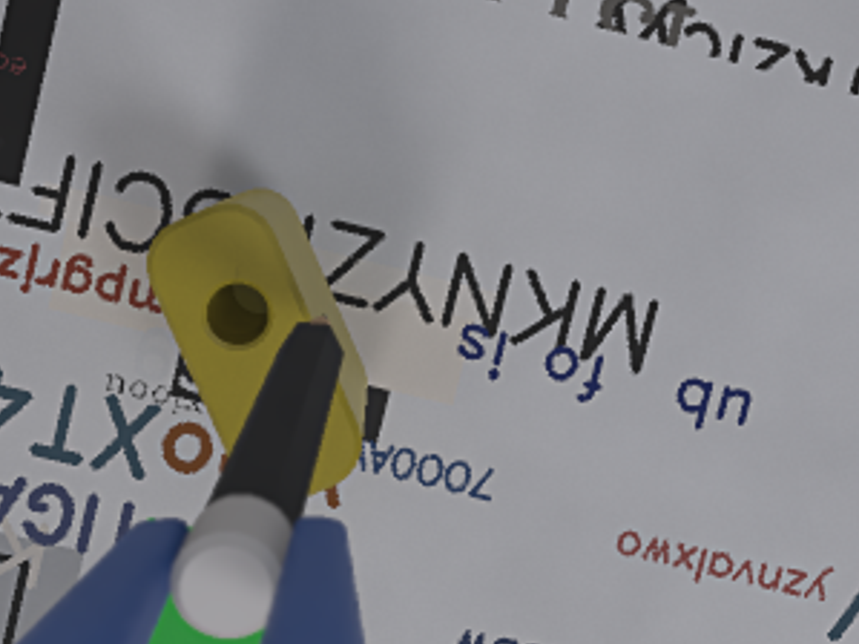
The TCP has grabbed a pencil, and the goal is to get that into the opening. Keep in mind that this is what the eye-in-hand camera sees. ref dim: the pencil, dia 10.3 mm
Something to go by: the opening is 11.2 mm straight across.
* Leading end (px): (323, 317)
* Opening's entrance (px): (237, 315)
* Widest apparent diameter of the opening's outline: 63 px
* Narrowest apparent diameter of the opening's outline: 62 px
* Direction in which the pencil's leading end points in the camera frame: [-0.02, -0.16, 0.99]
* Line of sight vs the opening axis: 11°
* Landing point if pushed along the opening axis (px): (324, 316)
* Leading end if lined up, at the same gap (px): (236, 316)
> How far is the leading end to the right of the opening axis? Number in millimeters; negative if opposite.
15.5
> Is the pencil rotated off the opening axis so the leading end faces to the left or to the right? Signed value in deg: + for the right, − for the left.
2
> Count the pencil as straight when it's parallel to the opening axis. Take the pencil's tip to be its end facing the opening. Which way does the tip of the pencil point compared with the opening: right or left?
Right
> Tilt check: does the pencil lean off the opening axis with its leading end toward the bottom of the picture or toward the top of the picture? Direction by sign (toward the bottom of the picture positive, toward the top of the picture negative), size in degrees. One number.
-4
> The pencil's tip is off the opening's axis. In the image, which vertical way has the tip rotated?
Up
